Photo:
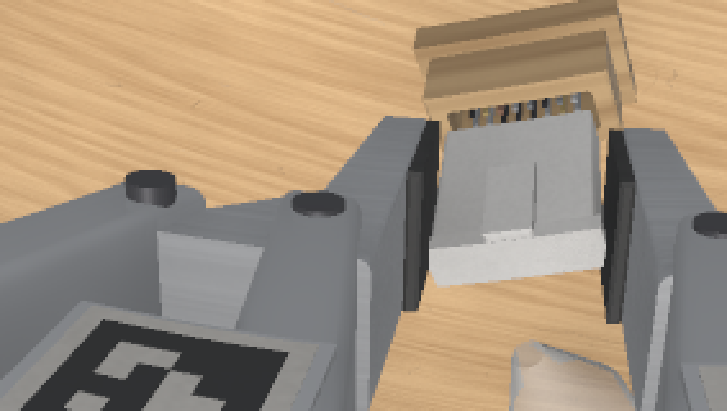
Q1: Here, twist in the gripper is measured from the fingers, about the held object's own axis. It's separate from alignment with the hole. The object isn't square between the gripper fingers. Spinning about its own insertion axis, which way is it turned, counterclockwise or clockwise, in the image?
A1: counterclockwise
